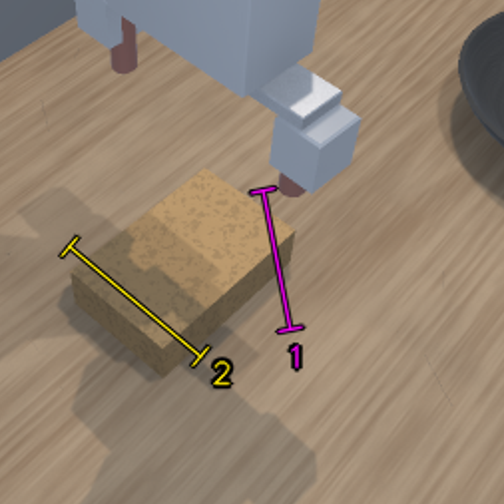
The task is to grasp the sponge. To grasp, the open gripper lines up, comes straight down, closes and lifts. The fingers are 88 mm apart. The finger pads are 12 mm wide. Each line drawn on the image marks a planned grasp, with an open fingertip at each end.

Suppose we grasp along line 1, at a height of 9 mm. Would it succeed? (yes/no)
no
